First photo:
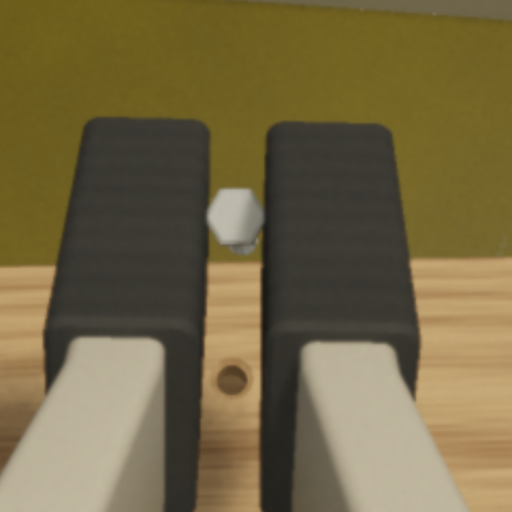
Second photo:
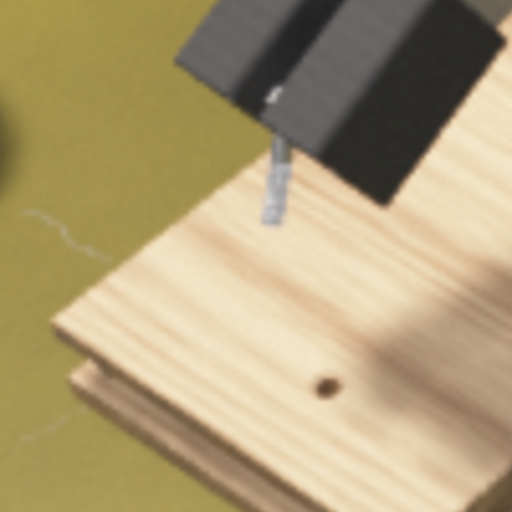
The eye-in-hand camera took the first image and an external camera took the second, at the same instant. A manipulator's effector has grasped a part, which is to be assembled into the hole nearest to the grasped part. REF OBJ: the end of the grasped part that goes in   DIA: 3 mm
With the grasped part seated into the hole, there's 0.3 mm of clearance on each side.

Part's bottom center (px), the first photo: (242, 240)
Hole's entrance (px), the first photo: (231, 378)
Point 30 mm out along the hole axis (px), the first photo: (234, 275)
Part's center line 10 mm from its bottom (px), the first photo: (239, 228)
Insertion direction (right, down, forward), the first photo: [-0.04, 0.59, 0.81]
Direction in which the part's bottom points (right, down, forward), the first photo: [0.01, 0.30, 0.95]
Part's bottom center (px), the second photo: (272, 222)
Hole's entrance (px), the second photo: (327, 385)
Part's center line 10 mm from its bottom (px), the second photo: (281, 158)
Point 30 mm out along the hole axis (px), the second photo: (293, 233)
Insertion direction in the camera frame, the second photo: [-0.01, 0.70, 0.72]
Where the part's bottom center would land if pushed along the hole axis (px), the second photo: (311, 392)
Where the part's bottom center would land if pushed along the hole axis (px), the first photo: (238, 359)
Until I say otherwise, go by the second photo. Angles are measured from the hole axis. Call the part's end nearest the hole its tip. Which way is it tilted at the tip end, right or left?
left
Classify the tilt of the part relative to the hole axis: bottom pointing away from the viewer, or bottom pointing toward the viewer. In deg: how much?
Toward, 8 deg
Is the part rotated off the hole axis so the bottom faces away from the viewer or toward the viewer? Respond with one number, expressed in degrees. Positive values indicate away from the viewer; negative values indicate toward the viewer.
-8
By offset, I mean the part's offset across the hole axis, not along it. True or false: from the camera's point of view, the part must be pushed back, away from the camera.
True
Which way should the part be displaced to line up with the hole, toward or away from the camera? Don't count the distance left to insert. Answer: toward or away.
away
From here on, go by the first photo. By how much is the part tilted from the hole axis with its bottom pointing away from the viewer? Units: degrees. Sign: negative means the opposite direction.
18
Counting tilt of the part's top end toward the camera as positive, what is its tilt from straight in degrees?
18°
